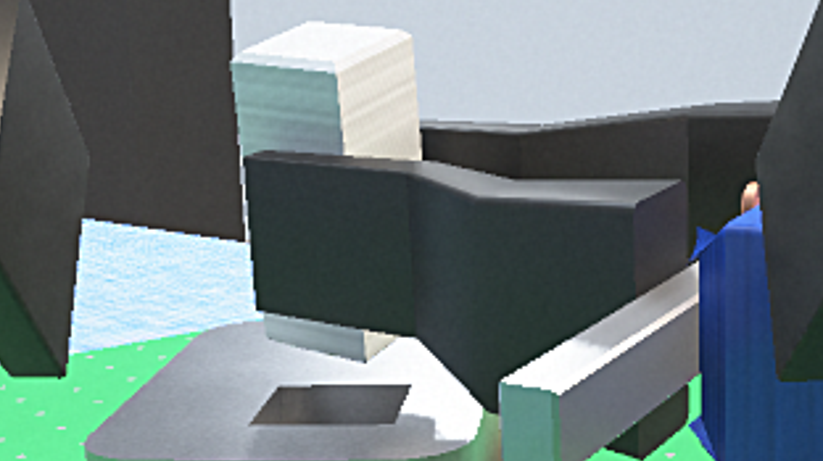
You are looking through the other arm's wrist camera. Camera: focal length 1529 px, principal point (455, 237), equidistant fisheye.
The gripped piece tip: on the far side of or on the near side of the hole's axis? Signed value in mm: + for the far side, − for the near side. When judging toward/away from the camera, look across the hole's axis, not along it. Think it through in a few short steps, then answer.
Leading end at (351, 330), hole at (333, 404)
Gap along the axis ≈ 8.7 mm
Pushed straight in, it lands at (355, 386)
Its miss has a component of 16.3 px to the far side
Scale that way ≈ 1.83 px/mm
Offset = 16.3 / 1.83 = 8.9 mm
=> 8.9

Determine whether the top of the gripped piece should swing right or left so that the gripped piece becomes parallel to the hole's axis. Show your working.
Leading end at (351, 330)
30 mm back along its center line: (331, 141)
If it were straight, that would be at (339, 130)
The difference has a component of 9.2 px left
At about 6.94 px/mm, that's 9.2 / 6.94 = 1.3 mm
Its top leans asin(1.3 / 30) = 2° that way, so its leading end points right
=> Right

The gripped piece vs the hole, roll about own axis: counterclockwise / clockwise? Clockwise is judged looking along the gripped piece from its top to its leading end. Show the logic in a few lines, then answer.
Across its leading end, its midline runs from (309, 321) to (395, 340)
Matched to the hole, that would run from (299, 331) to (404, 329)
So it's rolled about 27° clockwise
=> Clockwise

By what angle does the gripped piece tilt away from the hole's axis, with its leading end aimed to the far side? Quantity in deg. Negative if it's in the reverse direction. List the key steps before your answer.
If it were straight, the gripped piece would be seen about 77° from end-on
It's seen about 64° from end-on
Its top leans 77 - 64 = 13° to the near side, so its leading end points to the far side
=> 13

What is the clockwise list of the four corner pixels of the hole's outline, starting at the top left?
(278, 385), (413, 383), (394, 424), (247, 425)

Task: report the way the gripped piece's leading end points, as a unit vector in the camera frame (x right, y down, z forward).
[0.07, 0.92, 0.39]
